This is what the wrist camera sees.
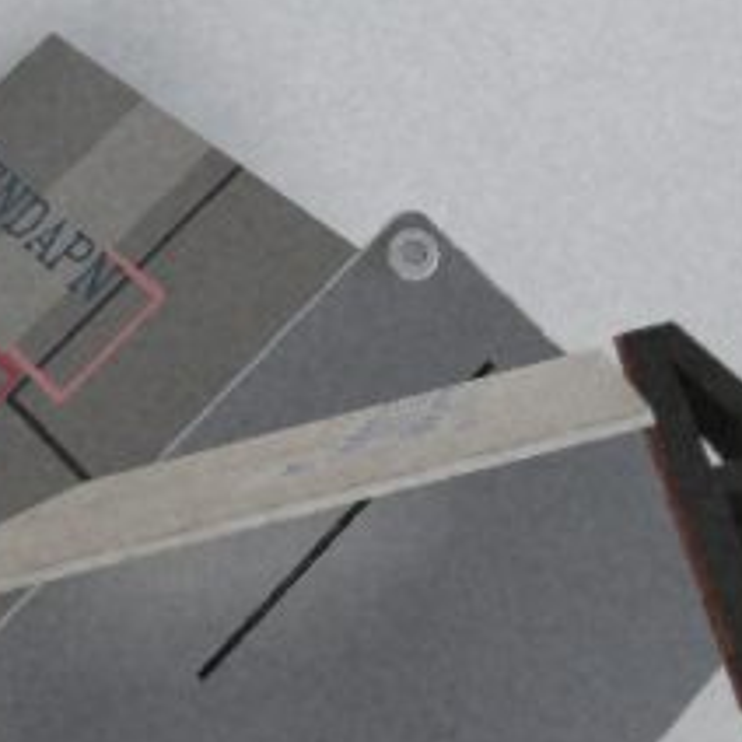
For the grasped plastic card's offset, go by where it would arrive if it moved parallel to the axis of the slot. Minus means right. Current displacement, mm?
5.7 mm
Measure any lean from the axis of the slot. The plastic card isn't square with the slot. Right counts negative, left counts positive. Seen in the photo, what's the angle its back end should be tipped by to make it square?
-10°
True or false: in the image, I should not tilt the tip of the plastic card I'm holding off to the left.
False
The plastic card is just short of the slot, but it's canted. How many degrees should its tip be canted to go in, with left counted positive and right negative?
+10°
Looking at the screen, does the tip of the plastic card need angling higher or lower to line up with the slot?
Lower
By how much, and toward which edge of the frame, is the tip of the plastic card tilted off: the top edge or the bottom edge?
10° toward the top edge
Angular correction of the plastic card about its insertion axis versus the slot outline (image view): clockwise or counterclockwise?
counterclockwise
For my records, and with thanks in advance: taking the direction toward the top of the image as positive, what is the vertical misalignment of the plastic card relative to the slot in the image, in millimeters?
+5.4 mm
